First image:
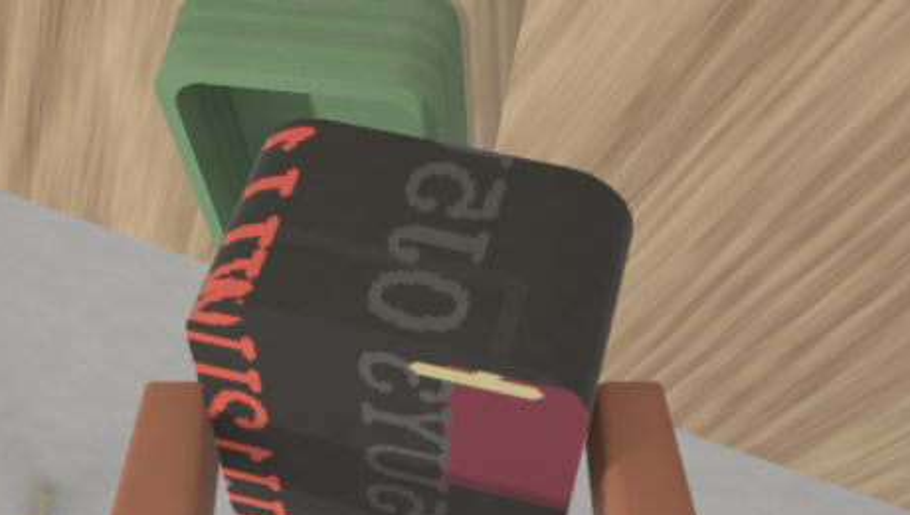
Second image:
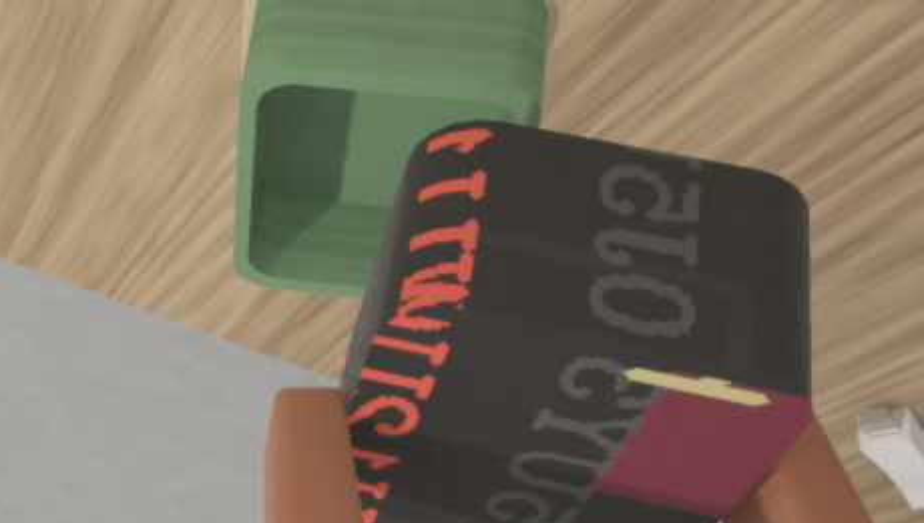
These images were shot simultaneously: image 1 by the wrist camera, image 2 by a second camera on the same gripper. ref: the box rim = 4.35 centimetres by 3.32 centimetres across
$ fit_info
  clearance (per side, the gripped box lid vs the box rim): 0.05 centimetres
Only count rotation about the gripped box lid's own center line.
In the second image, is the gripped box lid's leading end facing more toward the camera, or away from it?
Away
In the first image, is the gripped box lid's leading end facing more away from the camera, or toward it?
Away
